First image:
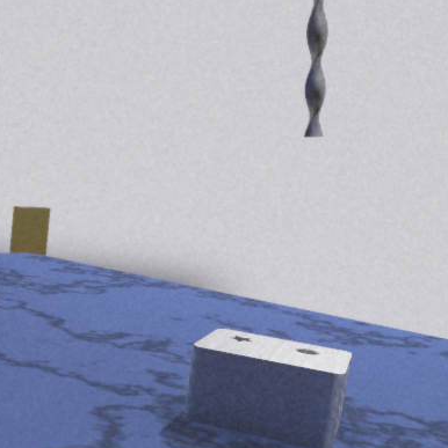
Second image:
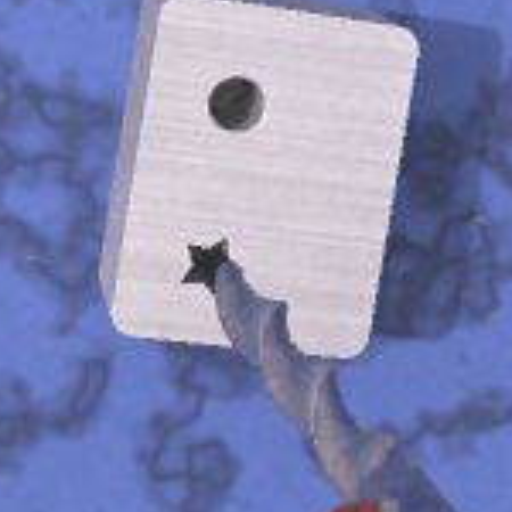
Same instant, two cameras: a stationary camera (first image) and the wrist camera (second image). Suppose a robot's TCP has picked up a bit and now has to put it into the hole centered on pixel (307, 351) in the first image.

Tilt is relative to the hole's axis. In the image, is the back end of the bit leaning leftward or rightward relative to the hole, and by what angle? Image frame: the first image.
Leftward, 7°
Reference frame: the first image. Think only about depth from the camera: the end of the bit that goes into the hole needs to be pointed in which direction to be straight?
Toward the camera
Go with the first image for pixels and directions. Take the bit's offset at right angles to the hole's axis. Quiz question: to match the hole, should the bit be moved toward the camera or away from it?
Toward it
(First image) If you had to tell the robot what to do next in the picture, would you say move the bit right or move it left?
I'd say move it right.
